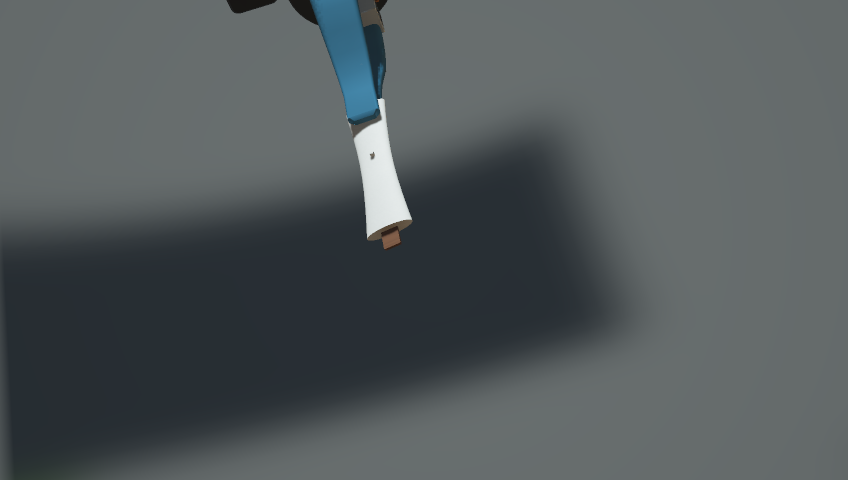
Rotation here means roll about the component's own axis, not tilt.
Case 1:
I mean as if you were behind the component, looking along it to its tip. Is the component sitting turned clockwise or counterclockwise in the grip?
clockwise

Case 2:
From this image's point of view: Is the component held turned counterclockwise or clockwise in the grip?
counterclockwise
